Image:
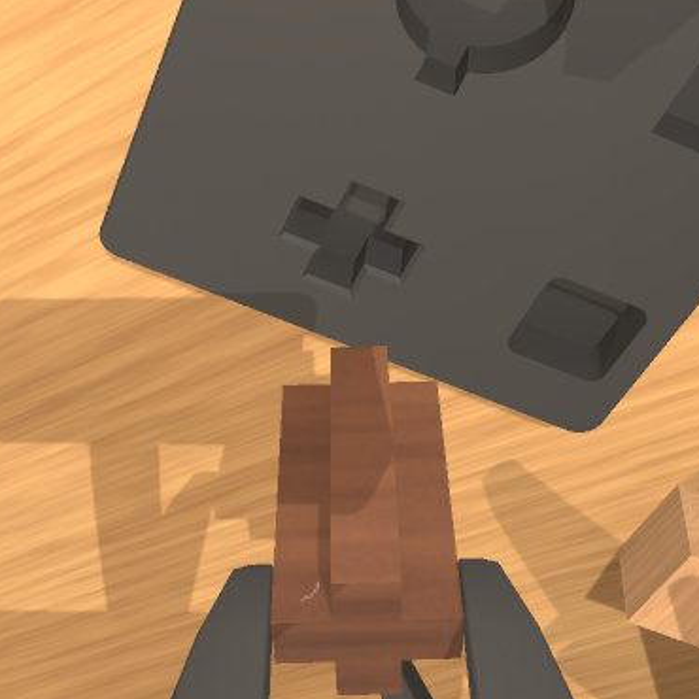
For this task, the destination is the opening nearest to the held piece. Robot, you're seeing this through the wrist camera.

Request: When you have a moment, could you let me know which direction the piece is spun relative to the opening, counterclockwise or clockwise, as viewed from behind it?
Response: Counterclockwise

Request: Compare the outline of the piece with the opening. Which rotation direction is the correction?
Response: Clockwise

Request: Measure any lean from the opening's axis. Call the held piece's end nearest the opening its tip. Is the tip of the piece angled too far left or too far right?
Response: Too far left

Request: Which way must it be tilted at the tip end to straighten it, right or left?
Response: right

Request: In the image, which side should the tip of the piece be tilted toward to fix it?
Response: Right

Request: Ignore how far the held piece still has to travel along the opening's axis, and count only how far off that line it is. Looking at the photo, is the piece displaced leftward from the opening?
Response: No

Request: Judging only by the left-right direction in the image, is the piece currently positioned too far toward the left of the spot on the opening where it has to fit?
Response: No

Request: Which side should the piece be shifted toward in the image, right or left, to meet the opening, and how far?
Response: Left, 5.5 mm

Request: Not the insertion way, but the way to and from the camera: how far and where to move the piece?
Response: 4.1 mm farther from the camera

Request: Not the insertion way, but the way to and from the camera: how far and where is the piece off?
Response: 4.1 mm too close to the camera
